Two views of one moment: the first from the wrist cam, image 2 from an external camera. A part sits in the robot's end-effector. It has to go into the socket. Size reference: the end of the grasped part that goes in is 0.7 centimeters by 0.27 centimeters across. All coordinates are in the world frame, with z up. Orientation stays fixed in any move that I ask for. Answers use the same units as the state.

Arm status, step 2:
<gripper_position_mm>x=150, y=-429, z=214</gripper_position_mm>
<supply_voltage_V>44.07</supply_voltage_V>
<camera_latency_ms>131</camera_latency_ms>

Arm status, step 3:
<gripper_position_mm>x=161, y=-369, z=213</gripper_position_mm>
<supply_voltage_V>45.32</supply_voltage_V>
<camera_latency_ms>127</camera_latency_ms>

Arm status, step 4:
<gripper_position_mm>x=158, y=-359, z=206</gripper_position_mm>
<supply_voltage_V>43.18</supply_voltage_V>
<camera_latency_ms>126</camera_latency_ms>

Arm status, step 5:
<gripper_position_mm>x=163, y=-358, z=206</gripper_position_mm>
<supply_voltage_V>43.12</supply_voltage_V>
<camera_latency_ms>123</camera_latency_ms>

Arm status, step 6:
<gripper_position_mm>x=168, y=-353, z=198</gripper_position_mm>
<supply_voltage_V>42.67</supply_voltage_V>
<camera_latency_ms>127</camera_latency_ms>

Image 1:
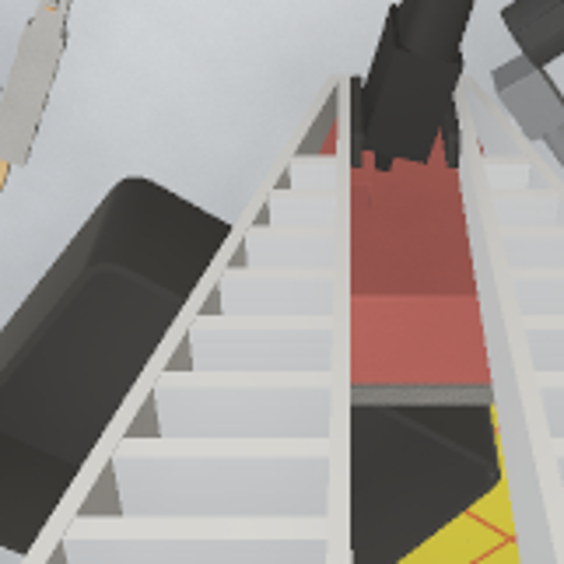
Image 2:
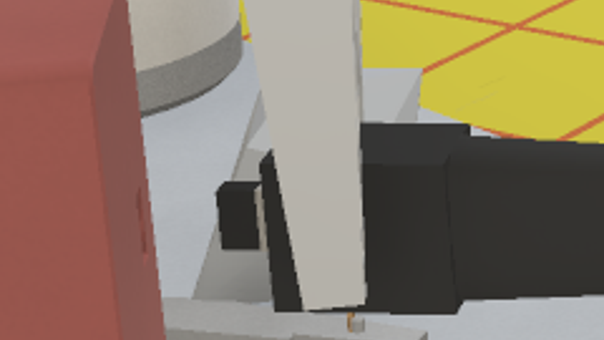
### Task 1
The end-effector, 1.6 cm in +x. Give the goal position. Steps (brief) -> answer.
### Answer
Now at x=168, y=-353, z=198
Move by x=16, y=0, z=0
x: 168 + 16 = 184
y: -353 + 0 = -353
z: 198 + 0 = 198
Answer: x=184, y=-353, z=198
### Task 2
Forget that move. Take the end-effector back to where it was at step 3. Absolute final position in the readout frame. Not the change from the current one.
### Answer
x=161, y=-369, z=213
